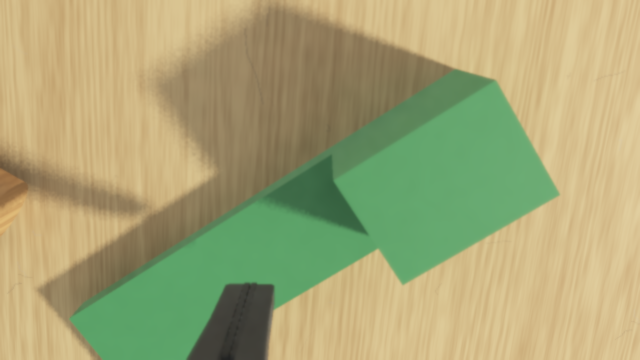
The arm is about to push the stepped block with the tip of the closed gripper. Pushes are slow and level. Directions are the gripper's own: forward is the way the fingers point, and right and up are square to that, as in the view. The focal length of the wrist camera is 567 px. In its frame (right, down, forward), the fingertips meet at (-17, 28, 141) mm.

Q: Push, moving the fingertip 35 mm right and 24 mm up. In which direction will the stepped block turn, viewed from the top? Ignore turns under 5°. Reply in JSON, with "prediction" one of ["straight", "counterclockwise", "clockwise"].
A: {"prediction": "straight"}

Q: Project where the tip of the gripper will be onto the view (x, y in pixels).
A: (398, 199)

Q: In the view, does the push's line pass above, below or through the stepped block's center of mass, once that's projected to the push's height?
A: Through it
